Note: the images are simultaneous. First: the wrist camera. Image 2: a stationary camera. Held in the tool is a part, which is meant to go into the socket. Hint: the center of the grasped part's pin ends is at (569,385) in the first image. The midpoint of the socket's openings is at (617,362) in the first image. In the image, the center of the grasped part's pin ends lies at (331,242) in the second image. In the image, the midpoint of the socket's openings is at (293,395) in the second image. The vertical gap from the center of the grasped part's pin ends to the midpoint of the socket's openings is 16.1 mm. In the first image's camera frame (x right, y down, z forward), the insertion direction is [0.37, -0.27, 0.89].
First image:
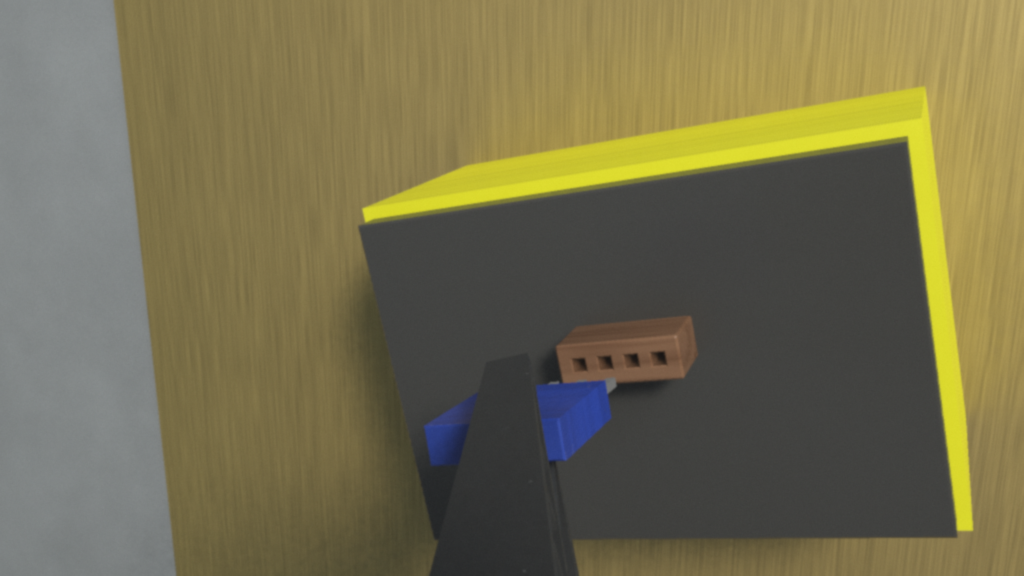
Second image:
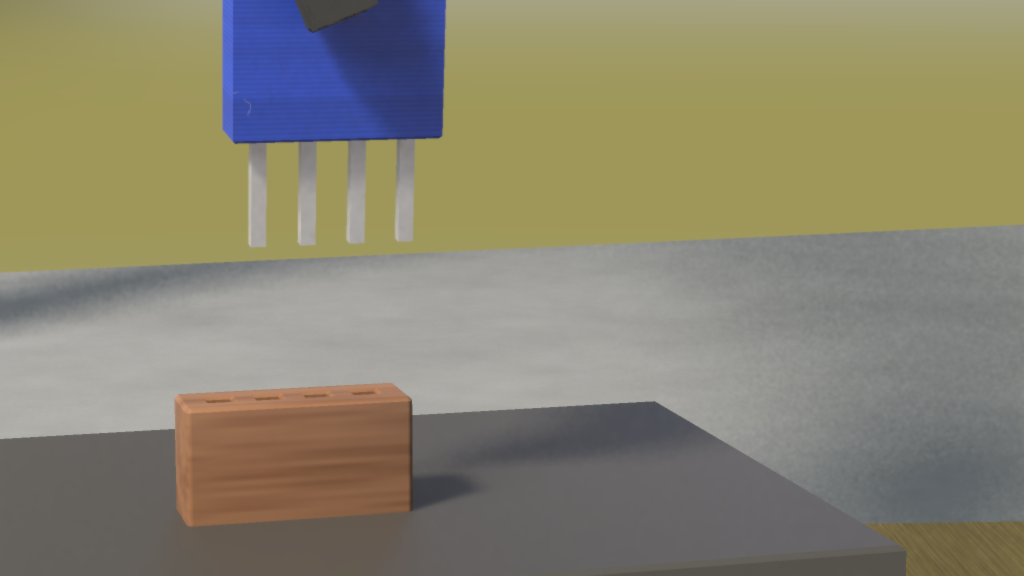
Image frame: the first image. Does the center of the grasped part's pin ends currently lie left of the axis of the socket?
Yes

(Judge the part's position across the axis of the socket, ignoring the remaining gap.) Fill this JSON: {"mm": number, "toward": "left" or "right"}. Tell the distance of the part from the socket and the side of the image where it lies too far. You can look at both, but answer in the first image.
{"mm": 4, "toward": "left"}

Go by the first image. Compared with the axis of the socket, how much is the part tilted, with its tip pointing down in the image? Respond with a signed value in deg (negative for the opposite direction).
+6.0

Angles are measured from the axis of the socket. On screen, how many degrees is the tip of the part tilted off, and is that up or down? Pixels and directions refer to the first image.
6.0°, down

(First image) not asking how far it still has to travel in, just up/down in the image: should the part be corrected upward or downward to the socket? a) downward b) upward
a

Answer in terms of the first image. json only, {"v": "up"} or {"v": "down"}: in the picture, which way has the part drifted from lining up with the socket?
{"v": "up"}

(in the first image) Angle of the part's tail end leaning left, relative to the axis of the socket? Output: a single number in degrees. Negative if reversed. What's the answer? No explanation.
+1.3
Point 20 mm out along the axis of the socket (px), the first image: (584,403)
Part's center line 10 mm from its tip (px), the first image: (548,400)
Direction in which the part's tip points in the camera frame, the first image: [0.39, -0.17, 0.91]
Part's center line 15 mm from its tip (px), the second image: (332,97)
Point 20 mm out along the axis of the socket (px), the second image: (291,203)
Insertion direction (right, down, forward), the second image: [0.00, 0.99, 0.16]
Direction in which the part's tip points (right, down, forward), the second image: [-0.03, 0.97, 0.26]
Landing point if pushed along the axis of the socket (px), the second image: (332,397)
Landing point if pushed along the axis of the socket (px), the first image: (596,354)

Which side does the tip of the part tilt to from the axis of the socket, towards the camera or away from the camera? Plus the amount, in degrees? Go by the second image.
6.1° away

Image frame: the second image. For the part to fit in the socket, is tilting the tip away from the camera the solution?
No
